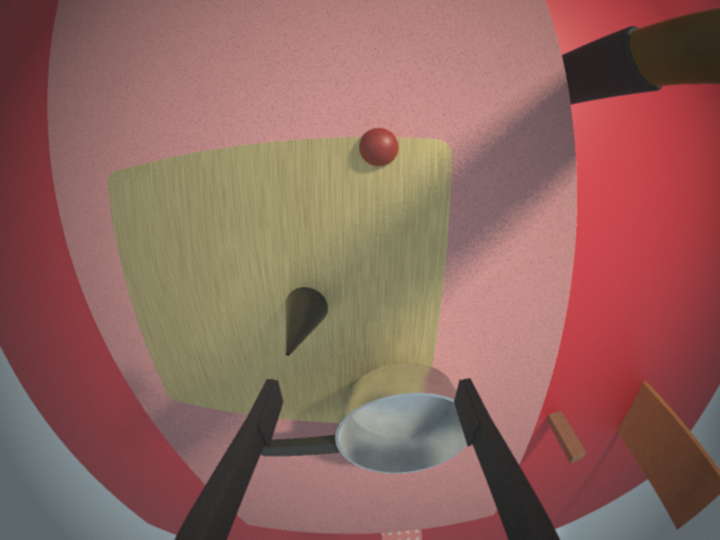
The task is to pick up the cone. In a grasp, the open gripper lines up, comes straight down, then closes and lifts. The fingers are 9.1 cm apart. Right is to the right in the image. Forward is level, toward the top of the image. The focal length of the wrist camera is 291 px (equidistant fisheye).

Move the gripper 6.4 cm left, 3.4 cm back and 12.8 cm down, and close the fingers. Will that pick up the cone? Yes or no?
Yes
